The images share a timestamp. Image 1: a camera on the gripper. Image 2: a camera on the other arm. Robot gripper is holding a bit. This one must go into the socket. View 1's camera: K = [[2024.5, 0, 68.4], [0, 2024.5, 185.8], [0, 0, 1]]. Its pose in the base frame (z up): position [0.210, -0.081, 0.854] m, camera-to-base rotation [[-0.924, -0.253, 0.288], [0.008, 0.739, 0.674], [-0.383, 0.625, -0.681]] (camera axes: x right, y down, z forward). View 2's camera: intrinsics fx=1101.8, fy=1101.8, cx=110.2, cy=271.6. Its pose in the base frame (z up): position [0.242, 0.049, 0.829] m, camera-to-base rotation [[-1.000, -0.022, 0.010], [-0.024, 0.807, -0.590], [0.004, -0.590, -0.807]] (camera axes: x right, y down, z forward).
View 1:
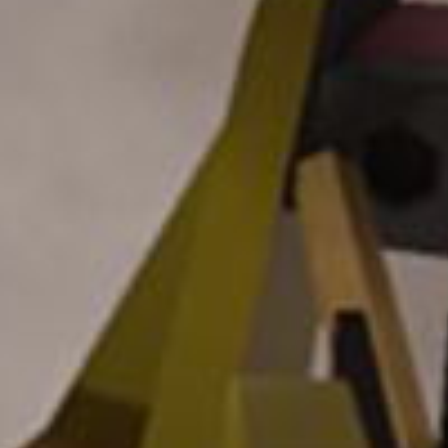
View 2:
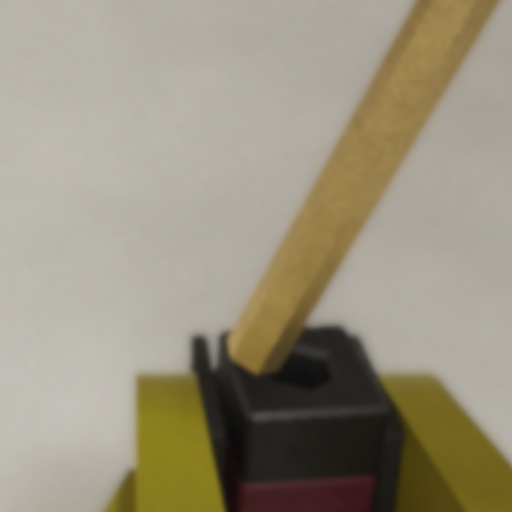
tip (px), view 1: (326, 179)
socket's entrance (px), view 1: (396, 167)
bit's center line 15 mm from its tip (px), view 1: (351, 283)
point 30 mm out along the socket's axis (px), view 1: (272, 329)
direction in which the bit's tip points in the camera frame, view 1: [0.02, -0.40, 0.92]
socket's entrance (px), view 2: (299, 365)
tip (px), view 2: (250, 357)
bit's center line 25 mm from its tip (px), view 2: (421, 62)
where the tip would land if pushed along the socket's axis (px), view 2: (249, 375)
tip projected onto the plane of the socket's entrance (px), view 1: (332, 172)

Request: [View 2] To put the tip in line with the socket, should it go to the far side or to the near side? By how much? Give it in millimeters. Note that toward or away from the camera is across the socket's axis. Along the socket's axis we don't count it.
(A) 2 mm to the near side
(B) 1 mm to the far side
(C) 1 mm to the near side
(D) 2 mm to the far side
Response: D

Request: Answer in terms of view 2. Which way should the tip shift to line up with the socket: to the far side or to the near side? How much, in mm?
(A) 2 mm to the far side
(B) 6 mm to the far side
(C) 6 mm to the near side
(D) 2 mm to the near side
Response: A

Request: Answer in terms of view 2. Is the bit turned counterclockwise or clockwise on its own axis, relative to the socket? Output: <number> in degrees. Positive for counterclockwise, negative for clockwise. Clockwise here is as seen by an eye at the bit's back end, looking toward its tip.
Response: -3

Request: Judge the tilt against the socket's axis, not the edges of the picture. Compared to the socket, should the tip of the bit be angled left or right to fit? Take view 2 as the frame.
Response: Right.
